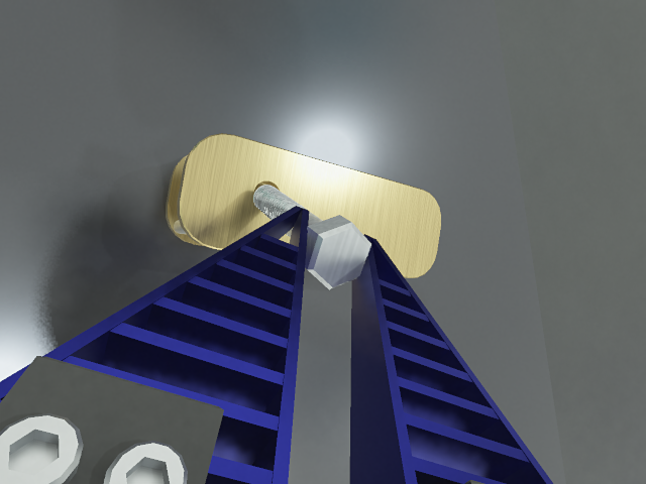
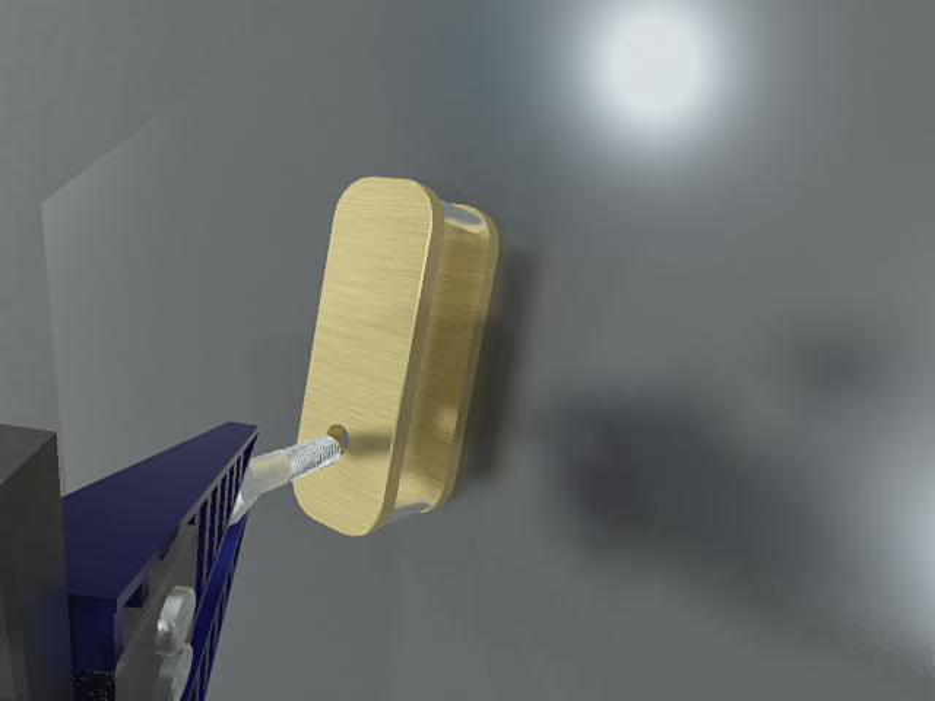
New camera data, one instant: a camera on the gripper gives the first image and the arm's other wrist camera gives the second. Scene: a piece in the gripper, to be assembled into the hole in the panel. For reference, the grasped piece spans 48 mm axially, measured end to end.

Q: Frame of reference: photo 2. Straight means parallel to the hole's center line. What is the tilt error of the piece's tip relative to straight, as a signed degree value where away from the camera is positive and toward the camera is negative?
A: +17°
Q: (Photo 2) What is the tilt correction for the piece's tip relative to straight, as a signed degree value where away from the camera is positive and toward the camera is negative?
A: -17°
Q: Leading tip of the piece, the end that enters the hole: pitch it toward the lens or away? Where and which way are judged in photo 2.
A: Toward the lens
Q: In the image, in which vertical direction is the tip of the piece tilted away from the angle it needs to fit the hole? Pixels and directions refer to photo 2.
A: Up
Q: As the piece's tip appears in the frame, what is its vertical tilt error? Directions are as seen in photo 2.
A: Tip tilted up
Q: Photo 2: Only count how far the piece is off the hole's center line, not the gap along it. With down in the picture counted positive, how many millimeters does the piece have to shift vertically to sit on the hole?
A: -2 mm
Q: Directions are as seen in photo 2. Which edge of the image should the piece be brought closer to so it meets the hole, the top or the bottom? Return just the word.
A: top
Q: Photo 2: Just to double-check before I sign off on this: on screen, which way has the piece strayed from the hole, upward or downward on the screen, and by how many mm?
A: Downward, 2 mm
